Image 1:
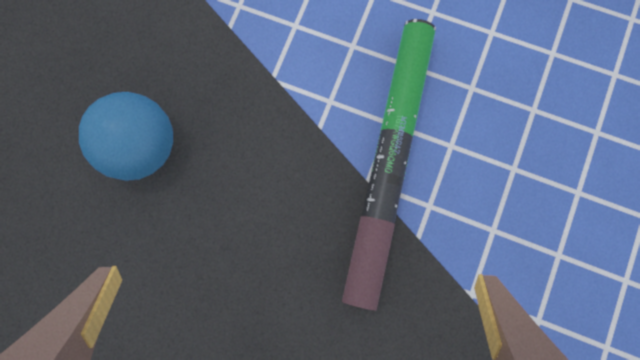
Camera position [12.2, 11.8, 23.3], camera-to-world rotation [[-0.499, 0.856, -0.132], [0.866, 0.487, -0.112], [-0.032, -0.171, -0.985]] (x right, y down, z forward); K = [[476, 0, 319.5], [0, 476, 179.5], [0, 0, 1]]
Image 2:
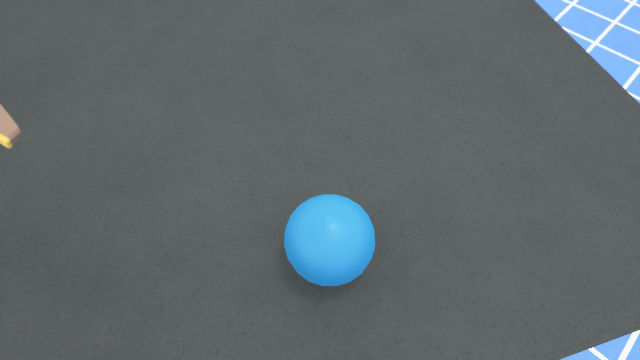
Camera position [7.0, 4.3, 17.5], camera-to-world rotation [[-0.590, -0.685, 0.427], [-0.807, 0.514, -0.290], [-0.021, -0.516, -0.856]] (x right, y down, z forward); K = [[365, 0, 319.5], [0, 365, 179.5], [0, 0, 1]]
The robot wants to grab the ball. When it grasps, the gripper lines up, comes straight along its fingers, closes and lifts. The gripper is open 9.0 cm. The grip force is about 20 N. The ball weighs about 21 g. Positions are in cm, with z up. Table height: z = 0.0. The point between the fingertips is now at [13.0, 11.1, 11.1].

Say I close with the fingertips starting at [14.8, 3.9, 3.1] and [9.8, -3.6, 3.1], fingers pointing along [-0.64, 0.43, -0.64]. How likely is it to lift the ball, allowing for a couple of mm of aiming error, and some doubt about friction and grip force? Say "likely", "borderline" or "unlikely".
borderline
